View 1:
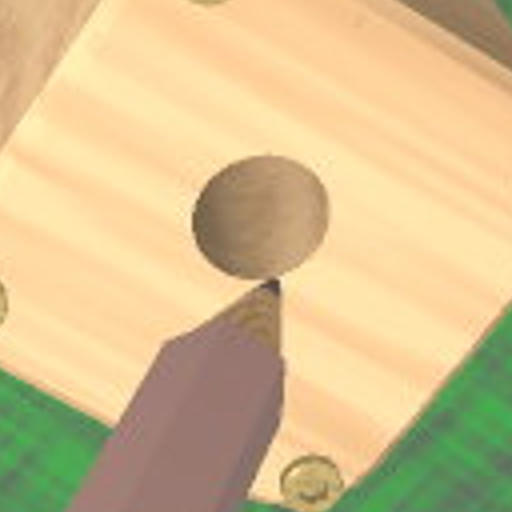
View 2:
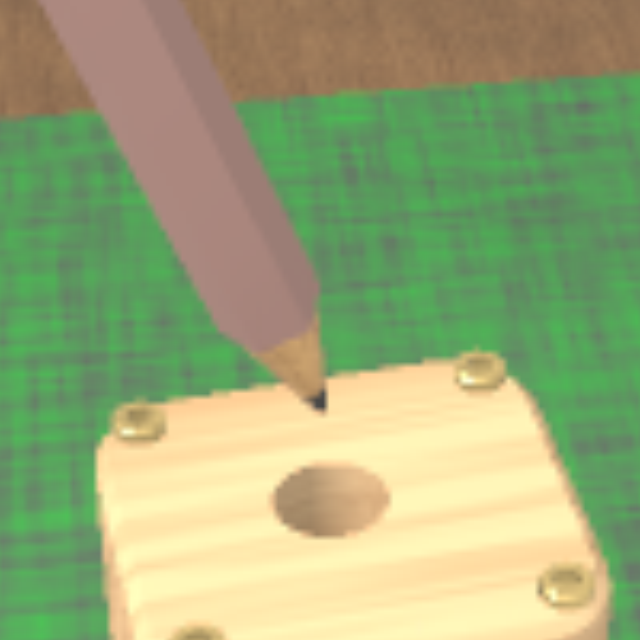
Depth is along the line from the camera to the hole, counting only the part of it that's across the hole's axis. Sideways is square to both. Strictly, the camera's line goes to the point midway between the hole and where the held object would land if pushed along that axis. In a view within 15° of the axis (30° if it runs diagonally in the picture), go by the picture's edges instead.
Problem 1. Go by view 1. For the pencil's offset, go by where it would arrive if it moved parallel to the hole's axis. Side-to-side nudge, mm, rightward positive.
1 mm

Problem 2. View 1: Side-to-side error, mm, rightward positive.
-1 mm

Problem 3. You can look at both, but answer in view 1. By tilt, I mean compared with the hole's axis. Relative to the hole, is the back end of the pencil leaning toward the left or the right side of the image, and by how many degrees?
Toward the left side, 20 degrees

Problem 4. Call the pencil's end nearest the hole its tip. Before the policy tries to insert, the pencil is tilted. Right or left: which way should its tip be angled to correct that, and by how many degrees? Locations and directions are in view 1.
Left, 20 degrees
